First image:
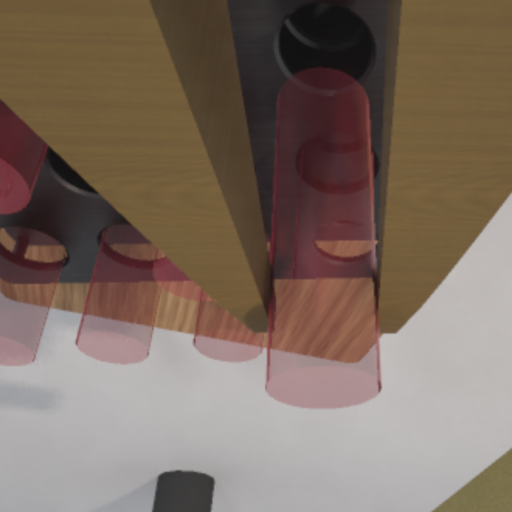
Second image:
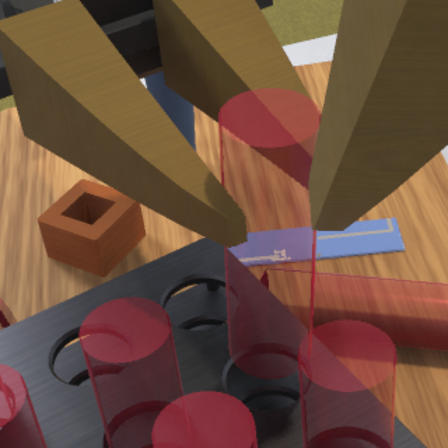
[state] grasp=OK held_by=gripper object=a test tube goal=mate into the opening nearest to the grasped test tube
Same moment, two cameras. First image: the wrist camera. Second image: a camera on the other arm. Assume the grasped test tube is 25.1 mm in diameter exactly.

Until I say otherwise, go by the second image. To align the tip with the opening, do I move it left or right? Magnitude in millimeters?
Left, 2 mm
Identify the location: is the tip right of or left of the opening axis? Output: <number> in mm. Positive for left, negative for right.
-2
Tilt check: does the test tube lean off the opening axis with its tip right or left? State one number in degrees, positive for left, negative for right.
+3.2
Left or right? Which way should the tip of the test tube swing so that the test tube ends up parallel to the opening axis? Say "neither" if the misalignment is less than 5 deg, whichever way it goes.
neither
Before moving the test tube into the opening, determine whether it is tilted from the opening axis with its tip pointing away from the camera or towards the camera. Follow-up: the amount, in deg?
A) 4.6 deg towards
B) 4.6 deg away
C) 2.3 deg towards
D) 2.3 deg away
D
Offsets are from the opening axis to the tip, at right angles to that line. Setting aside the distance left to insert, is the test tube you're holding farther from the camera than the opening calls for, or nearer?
Nearer
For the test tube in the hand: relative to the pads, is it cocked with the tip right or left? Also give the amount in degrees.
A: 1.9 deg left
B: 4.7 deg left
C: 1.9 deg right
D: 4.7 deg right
A
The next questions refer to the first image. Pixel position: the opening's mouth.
(325, 51)
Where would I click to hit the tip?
(323, 103)
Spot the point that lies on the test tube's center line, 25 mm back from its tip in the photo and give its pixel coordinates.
(323, 174)
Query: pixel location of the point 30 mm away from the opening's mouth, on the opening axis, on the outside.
(321, 125)
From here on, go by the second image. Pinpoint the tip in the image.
(270, 349)
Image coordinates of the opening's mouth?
(267, 375)
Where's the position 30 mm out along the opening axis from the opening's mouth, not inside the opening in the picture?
(260, 308)
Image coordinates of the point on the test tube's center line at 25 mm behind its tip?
(270, 291)
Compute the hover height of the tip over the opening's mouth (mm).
16 mm
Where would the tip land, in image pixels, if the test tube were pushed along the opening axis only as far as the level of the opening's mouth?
(273, 384)
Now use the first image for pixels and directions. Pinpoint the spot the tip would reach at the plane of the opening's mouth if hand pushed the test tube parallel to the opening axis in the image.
(325, 65)
